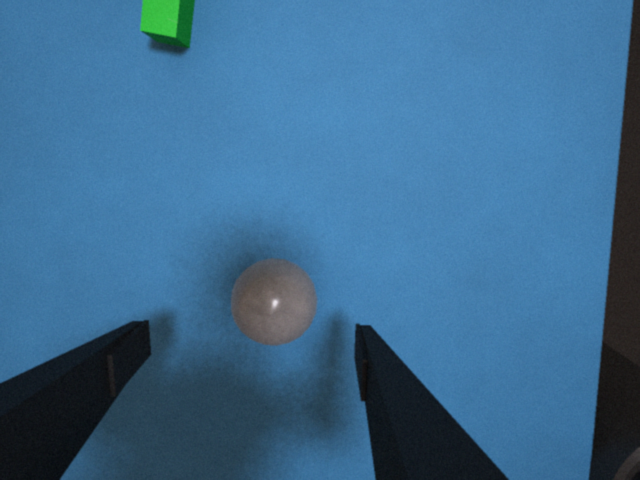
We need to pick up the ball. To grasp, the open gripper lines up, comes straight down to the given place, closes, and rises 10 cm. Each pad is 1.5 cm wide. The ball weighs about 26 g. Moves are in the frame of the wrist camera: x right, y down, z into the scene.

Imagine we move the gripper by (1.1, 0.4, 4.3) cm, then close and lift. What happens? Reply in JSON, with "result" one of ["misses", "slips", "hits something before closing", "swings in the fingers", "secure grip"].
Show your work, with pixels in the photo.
Open fingertips: (205, 325) and (368, 328)
Their height above the table: 2.3 cm
Way in: clear.
The fingers overlap it by 2.0 cm from their tips.
Width at the pads: 4.0 cm
Once gripped, the pads press on it about 20° from head-on.
Weight: about 26 g
Center of mass: (274, 301), 1.3 cm horizontally from the middle of where it's gripped
The pads can hold that.
Answer: {"result": "secure grip"}
